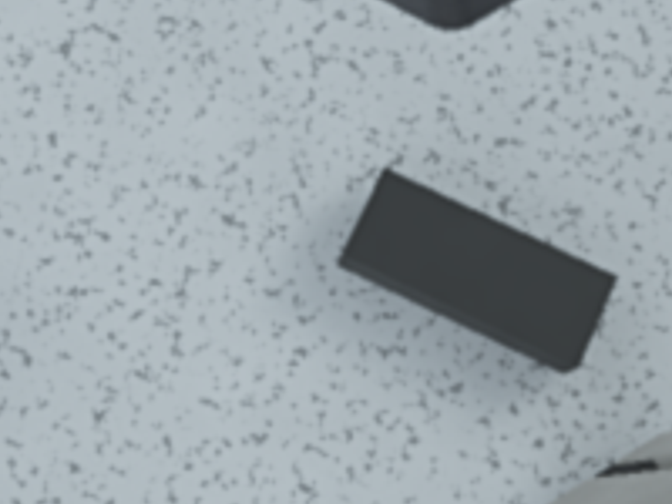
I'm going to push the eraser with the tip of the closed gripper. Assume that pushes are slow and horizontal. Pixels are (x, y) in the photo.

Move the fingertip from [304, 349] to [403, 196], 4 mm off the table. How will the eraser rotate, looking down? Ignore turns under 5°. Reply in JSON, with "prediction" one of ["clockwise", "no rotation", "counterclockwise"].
{"prediction": "clockwise"}
